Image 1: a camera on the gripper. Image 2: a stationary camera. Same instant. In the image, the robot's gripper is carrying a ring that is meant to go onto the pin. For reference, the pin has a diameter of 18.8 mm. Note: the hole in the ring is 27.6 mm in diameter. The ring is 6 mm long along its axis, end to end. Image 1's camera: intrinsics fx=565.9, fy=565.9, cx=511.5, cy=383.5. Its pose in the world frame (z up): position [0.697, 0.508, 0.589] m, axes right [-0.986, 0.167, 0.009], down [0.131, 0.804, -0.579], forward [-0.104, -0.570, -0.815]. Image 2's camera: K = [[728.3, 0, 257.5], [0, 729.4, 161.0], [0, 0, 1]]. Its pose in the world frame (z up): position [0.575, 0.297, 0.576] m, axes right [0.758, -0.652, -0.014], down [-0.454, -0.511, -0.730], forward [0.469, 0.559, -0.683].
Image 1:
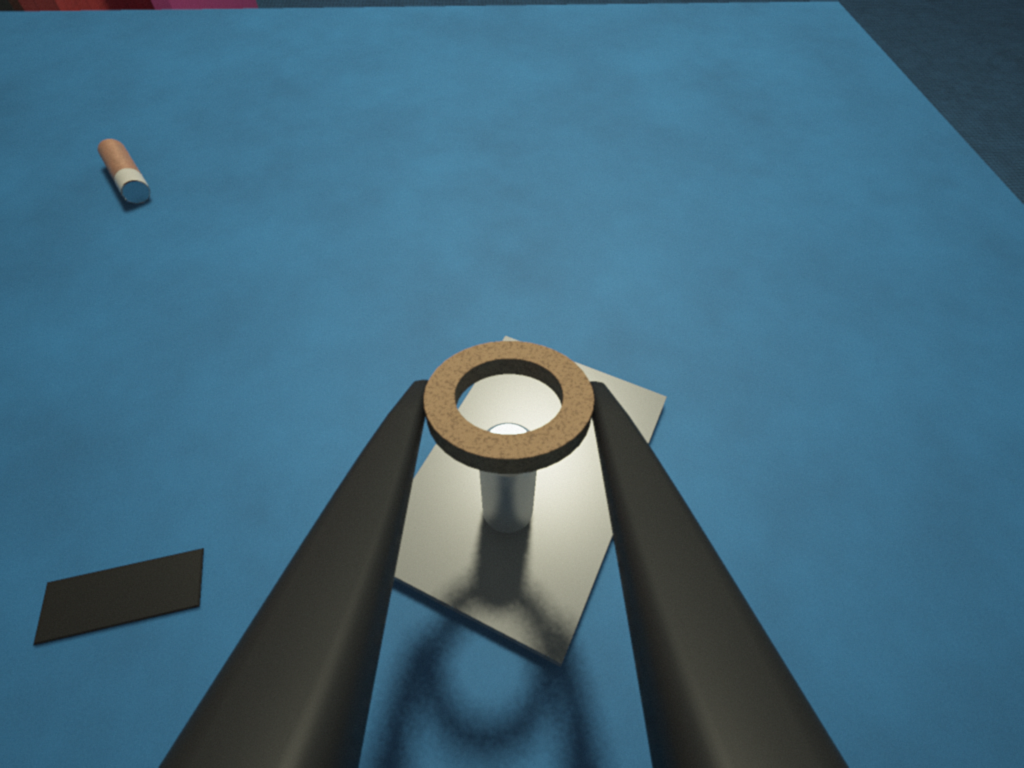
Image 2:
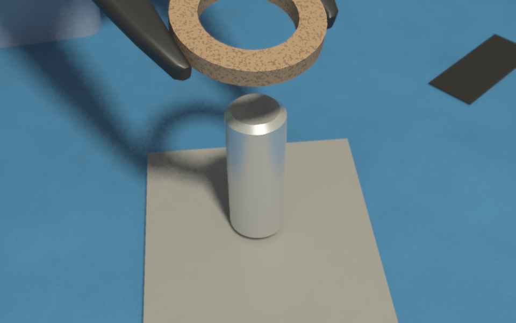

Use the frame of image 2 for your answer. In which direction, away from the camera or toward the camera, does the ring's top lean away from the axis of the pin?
toward
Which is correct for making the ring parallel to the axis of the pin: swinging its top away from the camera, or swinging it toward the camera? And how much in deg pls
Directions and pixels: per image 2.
away, 10 deg
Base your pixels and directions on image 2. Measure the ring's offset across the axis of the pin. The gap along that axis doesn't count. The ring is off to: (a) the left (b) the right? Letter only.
a
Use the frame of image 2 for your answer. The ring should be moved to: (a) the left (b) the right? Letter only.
b
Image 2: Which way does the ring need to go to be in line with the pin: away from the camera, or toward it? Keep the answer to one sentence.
It needs to go toward the camera.
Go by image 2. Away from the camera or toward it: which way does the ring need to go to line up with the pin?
toward
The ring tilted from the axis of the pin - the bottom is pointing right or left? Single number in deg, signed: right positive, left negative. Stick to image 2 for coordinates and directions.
-6
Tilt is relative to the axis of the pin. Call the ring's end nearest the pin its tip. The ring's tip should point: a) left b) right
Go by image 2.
b
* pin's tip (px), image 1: (508, 445)
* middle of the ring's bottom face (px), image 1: (508, 409)
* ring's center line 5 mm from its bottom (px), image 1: (508, 395)
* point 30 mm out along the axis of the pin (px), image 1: (508, 388)
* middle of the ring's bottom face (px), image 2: (246, 29)
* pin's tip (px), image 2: (255, 108)
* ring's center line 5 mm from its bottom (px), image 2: (248, 16)
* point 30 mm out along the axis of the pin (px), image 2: (253, 21)
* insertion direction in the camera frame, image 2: [0.01, 0.73, 0.68]
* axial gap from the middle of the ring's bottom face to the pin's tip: 25.5 mm
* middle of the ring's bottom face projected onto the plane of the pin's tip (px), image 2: (248, 102)
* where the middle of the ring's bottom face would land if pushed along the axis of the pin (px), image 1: (508, 456)
